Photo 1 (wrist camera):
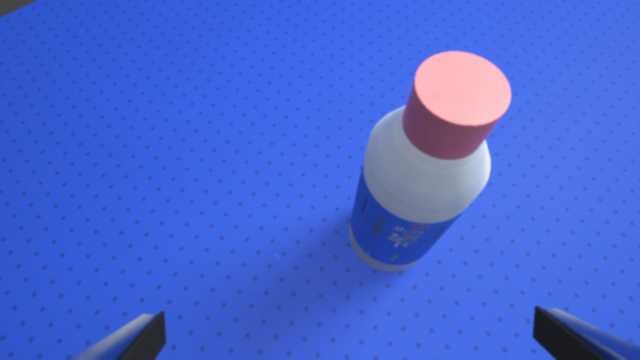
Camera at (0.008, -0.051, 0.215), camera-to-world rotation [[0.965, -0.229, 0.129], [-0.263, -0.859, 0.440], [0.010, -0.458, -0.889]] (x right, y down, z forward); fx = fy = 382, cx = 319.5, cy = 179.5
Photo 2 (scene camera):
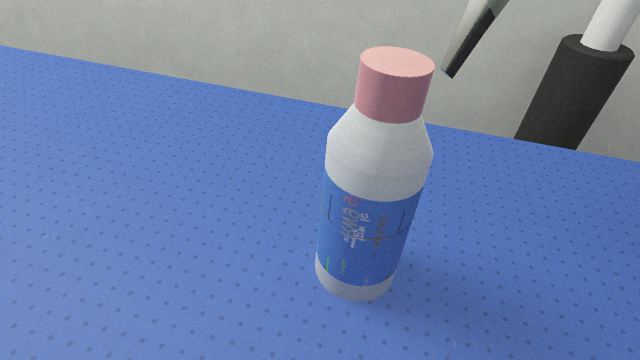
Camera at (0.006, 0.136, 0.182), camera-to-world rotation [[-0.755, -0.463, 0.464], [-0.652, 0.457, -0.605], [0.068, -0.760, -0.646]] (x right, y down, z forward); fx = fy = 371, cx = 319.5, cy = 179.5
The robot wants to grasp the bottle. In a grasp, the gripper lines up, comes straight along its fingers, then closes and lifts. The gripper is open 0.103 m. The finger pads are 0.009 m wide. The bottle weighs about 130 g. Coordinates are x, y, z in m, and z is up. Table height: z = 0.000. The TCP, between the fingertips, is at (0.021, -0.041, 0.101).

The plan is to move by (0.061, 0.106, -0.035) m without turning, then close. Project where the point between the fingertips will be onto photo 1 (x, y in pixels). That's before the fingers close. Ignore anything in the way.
(398, 84)

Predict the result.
It's held firmly, and lifts cleanly.
